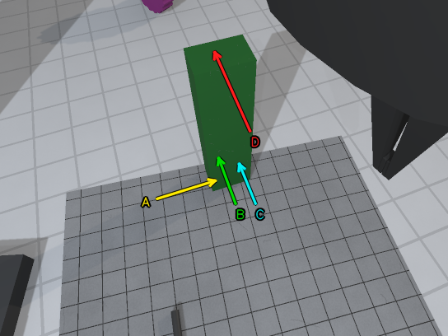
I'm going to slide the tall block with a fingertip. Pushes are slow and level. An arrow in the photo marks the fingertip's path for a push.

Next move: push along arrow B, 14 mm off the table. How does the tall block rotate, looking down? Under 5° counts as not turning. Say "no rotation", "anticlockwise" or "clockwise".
clockwise
